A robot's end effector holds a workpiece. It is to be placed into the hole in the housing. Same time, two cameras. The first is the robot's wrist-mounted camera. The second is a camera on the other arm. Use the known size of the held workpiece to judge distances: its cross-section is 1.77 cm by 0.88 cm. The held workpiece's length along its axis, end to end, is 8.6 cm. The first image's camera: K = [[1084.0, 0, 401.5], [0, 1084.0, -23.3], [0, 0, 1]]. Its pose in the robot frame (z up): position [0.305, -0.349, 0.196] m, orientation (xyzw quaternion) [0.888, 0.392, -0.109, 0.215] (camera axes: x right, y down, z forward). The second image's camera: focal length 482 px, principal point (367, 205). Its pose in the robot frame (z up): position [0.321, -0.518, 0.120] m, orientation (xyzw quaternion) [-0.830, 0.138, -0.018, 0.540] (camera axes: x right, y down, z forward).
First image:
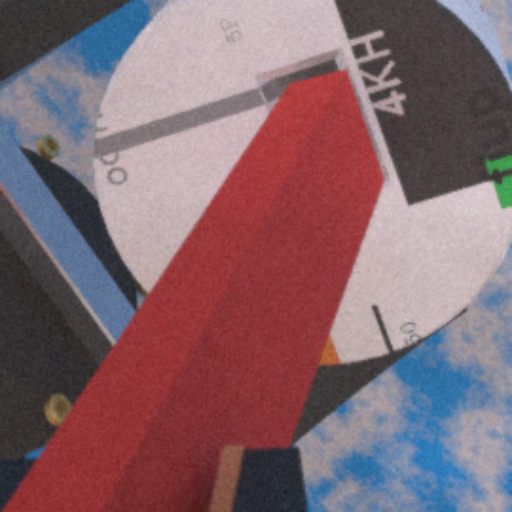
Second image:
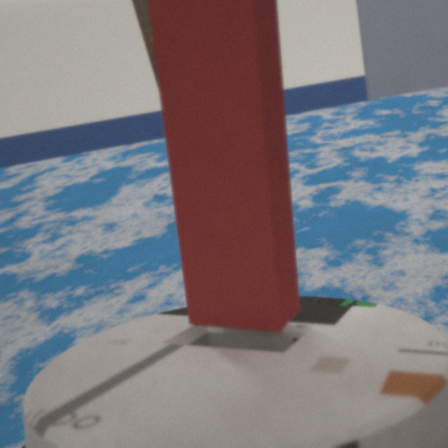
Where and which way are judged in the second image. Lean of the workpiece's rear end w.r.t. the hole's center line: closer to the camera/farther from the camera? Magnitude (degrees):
8° closer
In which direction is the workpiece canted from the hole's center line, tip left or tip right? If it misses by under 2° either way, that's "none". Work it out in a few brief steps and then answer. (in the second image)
Tip at (246, 318)
50 mm back along its center line: (216, 30)
If it were straight, that would be at (237, 39)
The difference has a component of 19.9 px left
At about 6.2 px/mm, that's 19.9 / 6.2 = 3.2 mm
Its rear end leans asin(3.2 / 50) = 4° that way, so its tip points right
So: right
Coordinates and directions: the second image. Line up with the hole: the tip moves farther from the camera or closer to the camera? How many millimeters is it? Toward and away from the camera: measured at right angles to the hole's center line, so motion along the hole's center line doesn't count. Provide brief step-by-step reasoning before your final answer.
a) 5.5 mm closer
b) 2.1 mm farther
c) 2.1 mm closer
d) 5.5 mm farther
The second image: tip at (246, 318), hole at (240, 334)
The first image: tip at (338, 131), hole at (323, 131)
Let g be the gap along the axis, d the offset away from the second image's camera, and s the offset to the right in the second image
s ≈ 1.1 mm
In the second image it looks 2.7 mm out along the axis: 0.95 g + 0.31 d = 2.7
In the first image it looks -0.4 mm out along the axis: 0.36 g - 0.8 d + 0.48 s = -0.4
Solving: g = 2.1 mm, d = 2.1 mm
So: c
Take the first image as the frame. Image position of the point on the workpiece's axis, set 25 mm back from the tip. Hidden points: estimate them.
(296, 213)
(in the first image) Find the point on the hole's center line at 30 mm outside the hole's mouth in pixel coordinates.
(304, 221)
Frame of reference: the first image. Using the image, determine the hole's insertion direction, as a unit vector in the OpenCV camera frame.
[0.01, -0.22, 0.97]
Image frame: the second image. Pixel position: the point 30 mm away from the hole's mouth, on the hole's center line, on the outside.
(235, 165)
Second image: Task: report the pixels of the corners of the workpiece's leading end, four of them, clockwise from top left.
(192, 325), (216, 306), (297, 312), (279, 332)
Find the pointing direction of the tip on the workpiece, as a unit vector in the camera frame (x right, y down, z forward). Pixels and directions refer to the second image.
[0.04, 0.98, 0.22]
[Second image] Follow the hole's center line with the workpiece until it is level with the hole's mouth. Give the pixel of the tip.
(246, 329)
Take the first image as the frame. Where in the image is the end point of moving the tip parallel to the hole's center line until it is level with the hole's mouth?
(339, 125)
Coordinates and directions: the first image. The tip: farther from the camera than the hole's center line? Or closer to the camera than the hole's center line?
closer
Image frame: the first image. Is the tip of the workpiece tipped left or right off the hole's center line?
right
